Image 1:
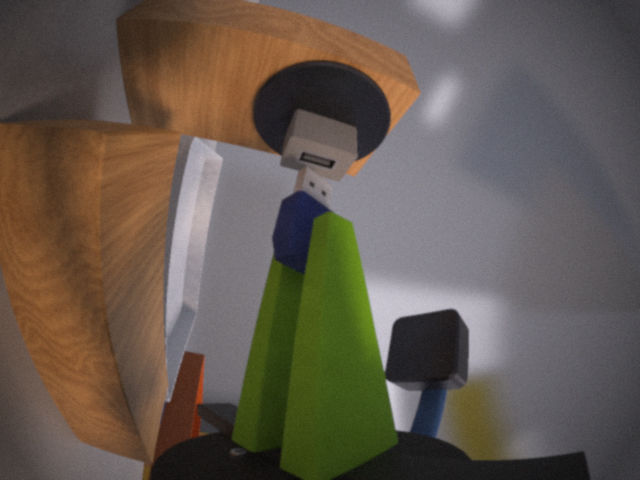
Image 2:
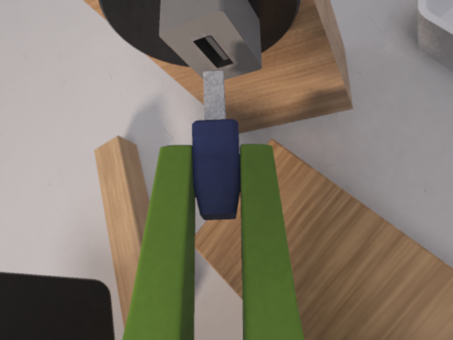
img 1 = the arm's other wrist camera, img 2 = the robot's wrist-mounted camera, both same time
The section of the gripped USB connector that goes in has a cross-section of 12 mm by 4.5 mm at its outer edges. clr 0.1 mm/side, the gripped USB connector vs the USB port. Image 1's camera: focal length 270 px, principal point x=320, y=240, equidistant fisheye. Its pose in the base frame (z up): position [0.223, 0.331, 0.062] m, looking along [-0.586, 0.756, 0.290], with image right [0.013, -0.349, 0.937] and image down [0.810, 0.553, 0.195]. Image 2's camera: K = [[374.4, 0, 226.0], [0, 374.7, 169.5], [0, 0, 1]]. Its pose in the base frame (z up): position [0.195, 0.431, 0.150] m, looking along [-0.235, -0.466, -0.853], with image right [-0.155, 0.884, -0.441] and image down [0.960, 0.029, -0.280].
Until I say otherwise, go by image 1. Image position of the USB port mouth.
x=317, y=160
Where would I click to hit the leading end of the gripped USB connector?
x=315, y=178
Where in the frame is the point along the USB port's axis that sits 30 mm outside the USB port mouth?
x=311, y=238
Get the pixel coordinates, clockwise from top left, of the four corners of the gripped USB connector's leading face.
x=297, y=171, x=307, y=165, x=332, y=185, x=323, y=190
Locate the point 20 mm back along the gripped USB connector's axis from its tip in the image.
x=305, y=229
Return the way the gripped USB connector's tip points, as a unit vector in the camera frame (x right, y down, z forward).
[0.14, -0.87, 0.48]
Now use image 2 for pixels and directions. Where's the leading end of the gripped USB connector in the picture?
x=214, y=82
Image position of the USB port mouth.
x=214, y=52
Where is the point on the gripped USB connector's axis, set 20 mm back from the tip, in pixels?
x=217, y=165
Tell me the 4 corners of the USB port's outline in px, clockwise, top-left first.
x=192, y=41, x=210, y=34, x=234, y=63, x=217, y=68
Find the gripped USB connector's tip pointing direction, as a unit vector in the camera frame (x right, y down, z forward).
[-0.04, -0.97, 0.23]
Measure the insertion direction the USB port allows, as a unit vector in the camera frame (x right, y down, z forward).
[-0.02, -0.95, 0.32]
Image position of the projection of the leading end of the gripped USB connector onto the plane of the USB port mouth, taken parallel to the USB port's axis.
x=214, y=53
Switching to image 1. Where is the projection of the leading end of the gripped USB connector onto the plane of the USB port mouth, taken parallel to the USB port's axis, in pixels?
x=317, y=160
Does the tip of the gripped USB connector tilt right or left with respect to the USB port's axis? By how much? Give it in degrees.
right, 5 degrees
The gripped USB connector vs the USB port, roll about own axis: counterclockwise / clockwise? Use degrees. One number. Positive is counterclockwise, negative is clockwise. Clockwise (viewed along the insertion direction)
-25
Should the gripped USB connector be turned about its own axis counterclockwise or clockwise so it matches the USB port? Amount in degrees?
counterclockwise, 25 degrees
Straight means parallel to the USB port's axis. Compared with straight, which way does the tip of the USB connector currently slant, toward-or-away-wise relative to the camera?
Away from the camera
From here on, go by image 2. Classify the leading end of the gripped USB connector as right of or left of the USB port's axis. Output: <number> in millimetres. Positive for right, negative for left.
0.1
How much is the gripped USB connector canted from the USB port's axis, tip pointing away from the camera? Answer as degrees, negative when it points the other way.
-6
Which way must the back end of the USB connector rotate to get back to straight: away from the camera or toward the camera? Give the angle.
Toward the camera, 6°
